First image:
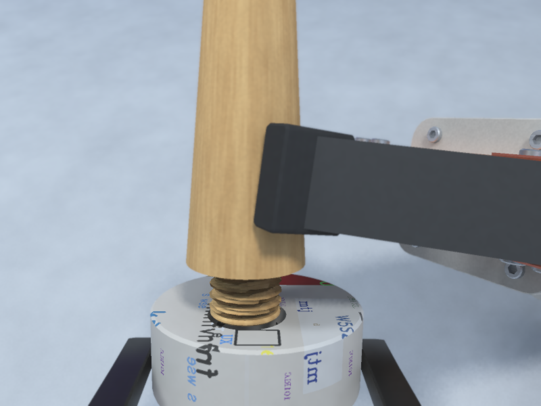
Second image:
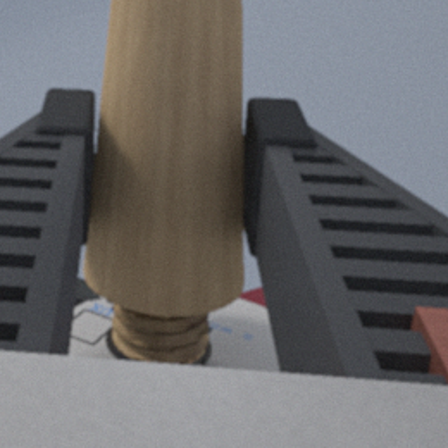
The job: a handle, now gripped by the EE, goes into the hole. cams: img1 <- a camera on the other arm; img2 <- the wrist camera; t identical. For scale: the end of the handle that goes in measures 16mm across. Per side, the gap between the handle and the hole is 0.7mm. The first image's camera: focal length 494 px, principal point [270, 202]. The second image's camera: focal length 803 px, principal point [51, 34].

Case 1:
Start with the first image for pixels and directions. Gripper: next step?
It's lined up and straight, so push it straight in.
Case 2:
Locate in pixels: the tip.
[245, 312]
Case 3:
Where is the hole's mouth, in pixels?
[247, 313]
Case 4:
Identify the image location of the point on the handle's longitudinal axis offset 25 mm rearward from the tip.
[246, 201]
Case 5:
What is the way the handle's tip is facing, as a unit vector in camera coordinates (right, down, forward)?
[-0.02, 0.99, 0.17]
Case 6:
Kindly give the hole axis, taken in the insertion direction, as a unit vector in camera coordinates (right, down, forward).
[-0.02, 0.99, 0.17]
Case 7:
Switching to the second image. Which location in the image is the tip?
[159, 340]
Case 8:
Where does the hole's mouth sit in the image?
[158, 342]
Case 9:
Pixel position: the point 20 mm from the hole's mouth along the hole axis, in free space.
[163, 228]
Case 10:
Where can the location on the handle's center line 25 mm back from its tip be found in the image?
[166, 197]
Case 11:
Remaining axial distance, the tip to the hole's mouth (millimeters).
0.2 mm
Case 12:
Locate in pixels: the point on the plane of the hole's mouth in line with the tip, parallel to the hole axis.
[159, 341]
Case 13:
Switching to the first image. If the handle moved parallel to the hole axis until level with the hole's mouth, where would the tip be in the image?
[245, 313]
